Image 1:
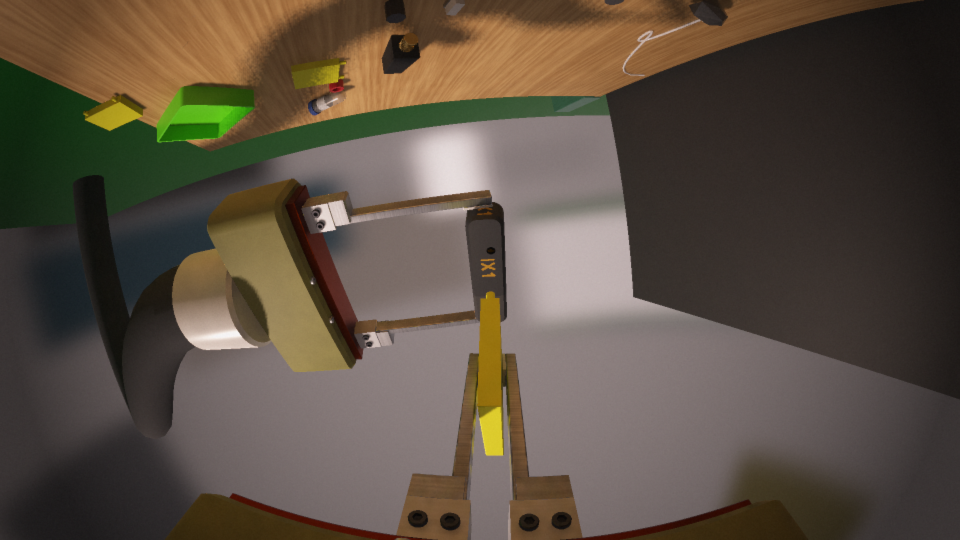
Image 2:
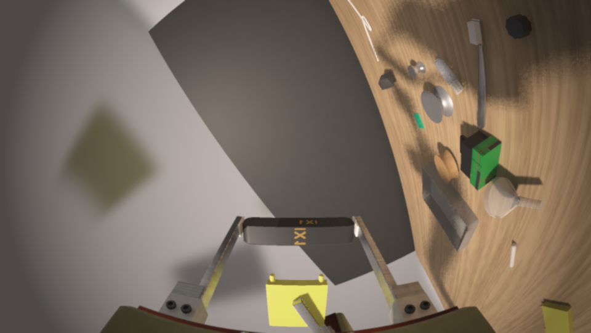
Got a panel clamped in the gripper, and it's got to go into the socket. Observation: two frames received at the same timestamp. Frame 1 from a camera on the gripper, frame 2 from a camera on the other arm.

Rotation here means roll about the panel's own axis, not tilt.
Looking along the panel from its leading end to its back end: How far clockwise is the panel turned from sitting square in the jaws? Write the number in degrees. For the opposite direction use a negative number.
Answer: 3
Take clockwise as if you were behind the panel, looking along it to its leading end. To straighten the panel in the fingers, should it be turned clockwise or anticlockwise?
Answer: Clockwise
